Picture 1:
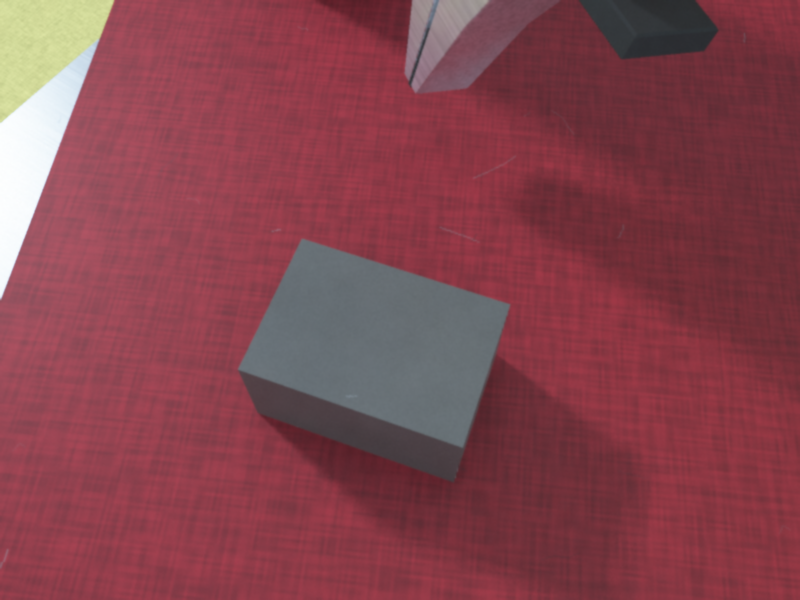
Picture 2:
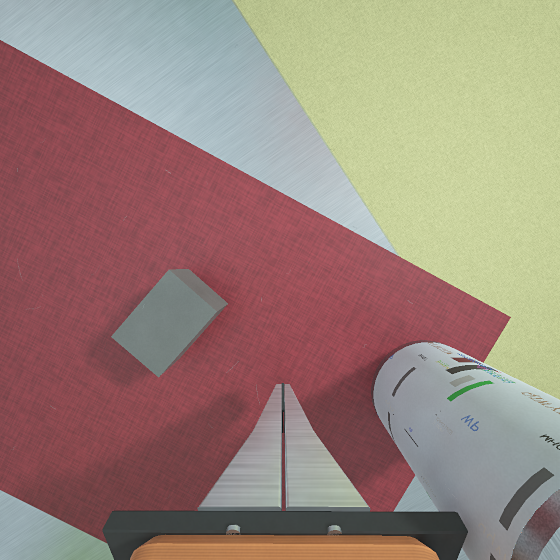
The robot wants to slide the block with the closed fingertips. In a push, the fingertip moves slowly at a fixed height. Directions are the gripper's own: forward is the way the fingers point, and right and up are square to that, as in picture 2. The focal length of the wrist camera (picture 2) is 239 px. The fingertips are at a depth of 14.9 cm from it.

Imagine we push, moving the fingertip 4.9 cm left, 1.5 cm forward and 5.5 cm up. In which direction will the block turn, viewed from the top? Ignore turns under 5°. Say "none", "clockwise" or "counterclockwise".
counterclockwise

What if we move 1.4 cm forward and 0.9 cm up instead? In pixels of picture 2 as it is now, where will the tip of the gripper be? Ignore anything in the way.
(282, 367)

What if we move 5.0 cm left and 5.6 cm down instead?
(212, 457)

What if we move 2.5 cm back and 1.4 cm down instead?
(283, 449)
